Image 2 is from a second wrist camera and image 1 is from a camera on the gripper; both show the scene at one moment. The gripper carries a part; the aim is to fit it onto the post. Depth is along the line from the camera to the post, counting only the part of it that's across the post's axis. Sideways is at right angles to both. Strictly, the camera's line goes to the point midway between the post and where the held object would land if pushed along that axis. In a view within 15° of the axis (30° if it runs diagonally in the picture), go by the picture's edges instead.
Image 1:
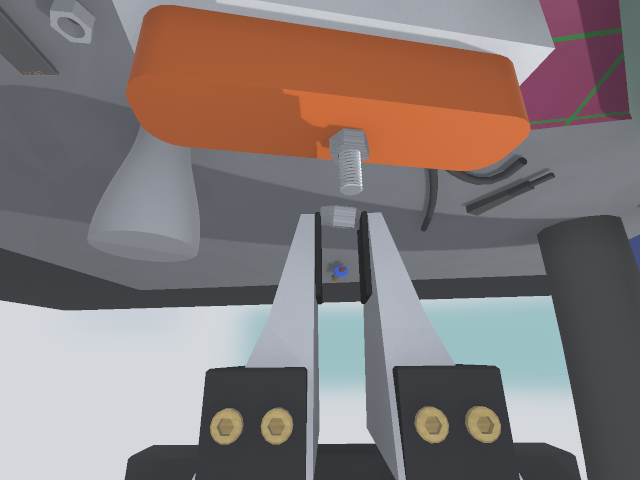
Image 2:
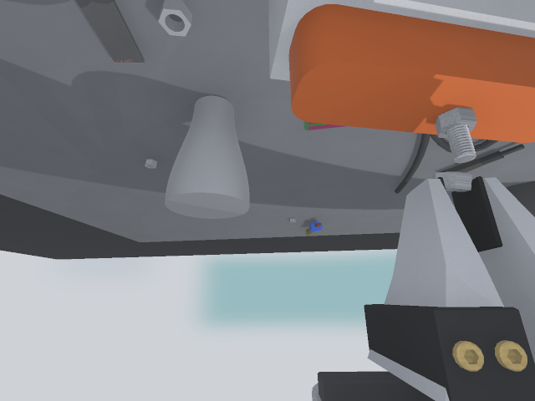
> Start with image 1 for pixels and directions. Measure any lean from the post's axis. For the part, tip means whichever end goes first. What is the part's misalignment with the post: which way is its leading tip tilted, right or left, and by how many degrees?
Right, 7.5 degrees
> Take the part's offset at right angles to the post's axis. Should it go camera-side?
Yes.
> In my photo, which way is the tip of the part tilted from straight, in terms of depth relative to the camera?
Toward the camera
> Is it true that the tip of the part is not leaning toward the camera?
No
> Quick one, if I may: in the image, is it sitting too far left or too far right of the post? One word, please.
left
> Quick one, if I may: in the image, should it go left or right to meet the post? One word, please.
right
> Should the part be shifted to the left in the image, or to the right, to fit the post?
It should be shifted to the right.
